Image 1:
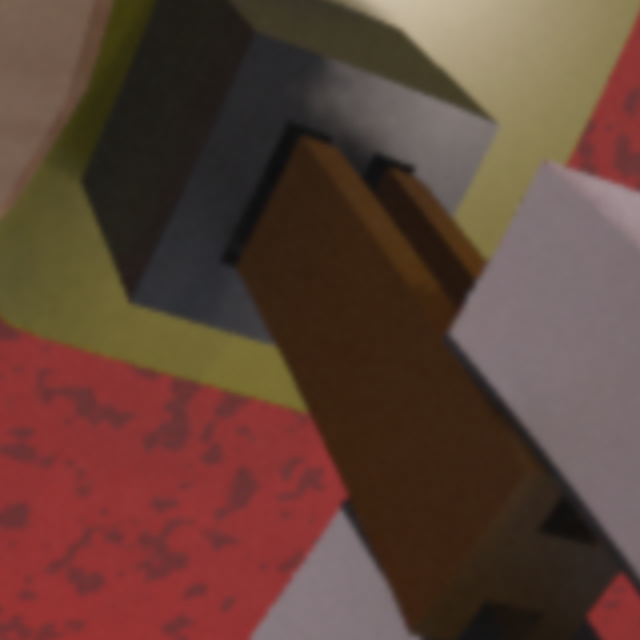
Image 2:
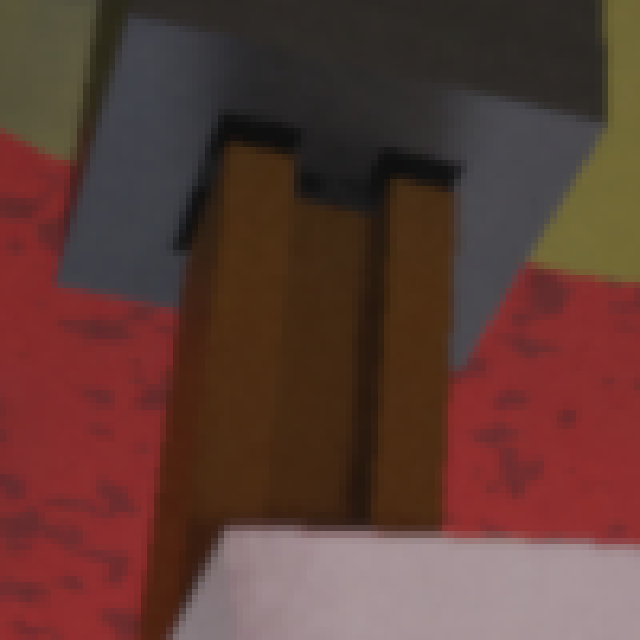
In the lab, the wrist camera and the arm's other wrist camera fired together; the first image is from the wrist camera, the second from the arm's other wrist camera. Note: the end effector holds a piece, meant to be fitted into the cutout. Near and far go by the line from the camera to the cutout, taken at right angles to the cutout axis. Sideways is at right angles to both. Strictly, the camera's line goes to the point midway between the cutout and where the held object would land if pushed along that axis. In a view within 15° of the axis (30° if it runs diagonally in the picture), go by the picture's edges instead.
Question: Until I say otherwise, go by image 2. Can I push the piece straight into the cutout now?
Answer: Yes. It's lined up and straight, so guide it straight in.

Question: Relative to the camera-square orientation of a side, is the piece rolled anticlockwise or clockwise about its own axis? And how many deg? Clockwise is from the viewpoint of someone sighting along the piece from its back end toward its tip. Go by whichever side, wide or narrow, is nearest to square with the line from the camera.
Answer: Clockwise, 12°
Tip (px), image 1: [329, 224]
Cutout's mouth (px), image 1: [319, 215]
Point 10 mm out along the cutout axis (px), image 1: [366, 286]
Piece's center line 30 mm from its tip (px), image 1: [494, 489]
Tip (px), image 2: [315, 233]
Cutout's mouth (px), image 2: [312, 208]
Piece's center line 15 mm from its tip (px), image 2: [292, 504]
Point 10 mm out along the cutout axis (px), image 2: [298, 381]
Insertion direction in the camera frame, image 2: [0.16, -0.90, 0.39]
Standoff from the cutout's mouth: 2 mm
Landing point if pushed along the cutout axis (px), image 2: [317, 207]
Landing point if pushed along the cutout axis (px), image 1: [322, 213]

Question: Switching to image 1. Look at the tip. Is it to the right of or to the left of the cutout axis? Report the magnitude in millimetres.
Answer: 0 mm
